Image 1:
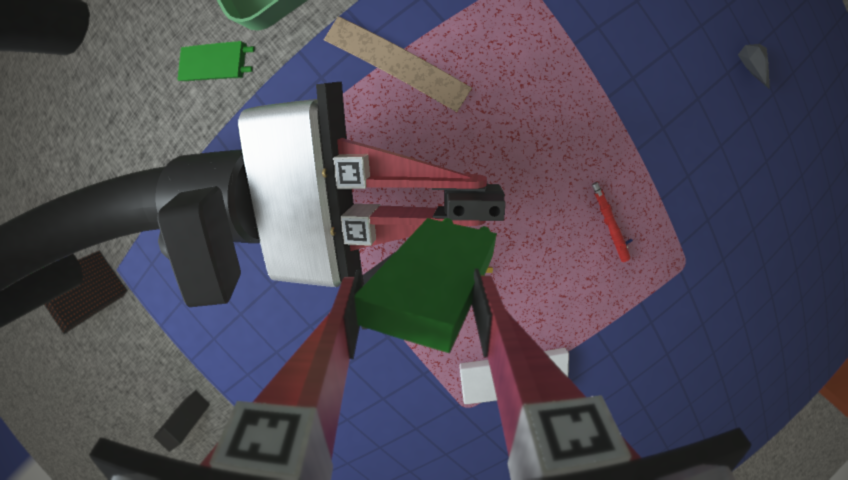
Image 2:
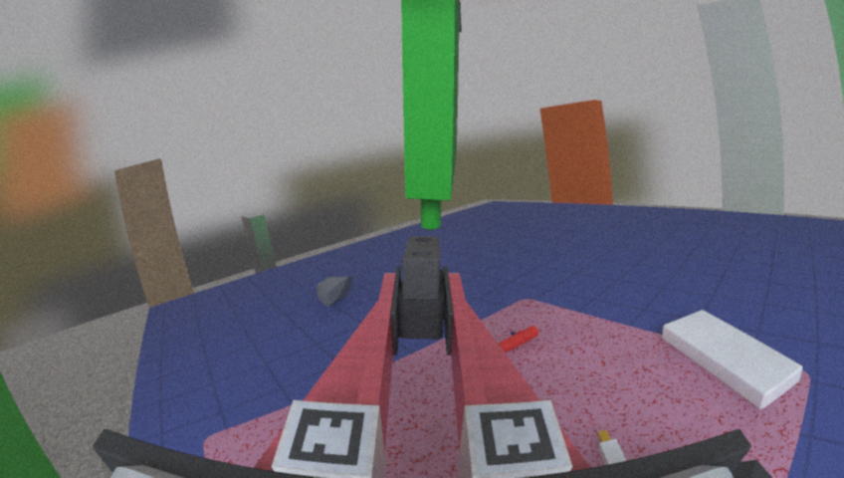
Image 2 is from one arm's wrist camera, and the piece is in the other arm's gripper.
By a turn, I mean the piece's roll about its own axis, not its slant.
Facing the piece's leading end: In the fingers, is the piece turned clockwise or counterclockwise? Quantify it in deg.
5° counterclockwise

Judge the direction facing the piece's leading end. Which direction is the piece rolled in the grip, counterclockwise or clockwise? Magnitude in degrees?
5° counterclockwise

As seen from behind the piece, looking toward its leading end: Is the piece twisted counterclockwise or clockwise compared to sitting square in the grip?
clockwise

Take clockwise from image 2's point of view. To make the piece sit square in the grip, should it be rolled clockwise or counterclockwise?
counterclockwise
